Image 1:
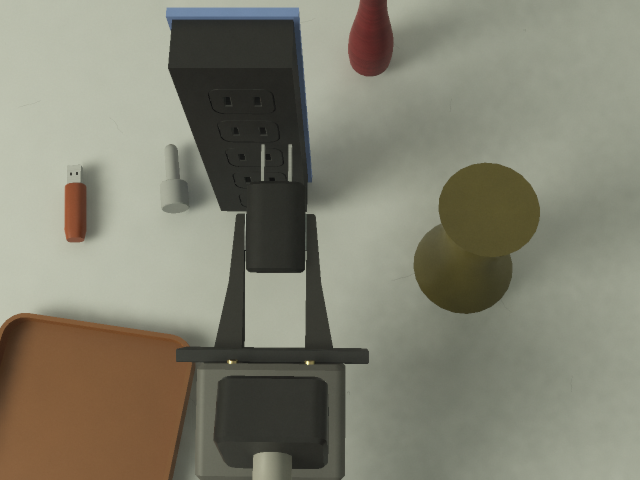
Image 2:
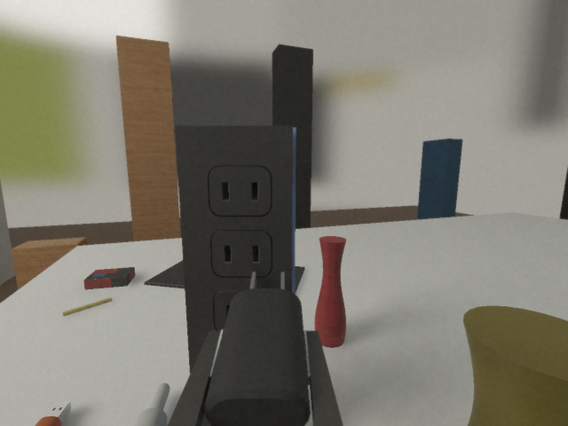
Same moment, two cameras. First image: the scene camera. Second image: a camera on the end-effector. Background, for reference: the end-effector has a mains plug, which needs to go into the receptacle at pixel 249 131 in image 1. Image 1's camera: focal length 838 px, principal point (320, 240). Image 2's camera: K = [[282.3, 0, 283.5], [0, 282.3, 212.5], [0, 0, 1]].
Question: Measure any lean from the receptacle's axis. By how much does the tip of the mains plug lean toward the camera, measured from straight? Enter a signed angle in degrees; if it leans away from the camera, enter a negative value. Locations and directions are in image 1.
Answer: 14°
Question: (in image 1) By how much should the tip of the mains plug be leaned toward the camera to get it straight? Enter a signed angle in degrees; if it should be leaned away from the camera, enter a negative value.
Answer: -14°
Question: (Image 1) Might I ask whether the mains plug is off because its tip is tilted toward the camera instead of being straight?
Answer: Yes
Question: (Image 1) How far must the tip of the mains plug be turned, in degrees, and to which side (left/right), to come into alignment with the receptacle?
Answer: 2 degrees, right
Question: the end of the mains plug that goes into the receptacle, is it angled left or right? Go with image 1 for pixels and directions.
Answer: left
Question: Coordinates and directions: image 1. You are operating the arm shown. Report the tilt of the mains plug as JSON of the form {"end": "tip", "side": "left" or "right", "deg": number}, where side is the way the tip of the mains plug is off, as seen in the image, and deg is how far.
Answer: {"end": "tip", "side": "left", "deg": 2}
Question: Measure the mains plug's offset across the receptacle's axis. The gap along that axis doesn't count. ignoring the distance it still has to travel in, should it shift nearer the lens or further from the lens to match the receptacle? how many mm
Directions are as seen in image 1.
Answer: nearer the lens, 9 mm
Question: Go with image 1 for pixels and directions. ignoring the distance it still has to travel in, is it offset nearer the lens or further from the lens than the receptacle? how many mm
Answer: further from the lens, 9 mm
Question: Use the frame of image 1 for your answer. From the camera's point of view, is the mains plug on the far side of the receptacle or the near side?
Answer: The far side
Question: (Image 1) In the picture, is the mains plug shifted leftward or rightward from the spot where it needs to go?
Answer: It's shifted rightward.
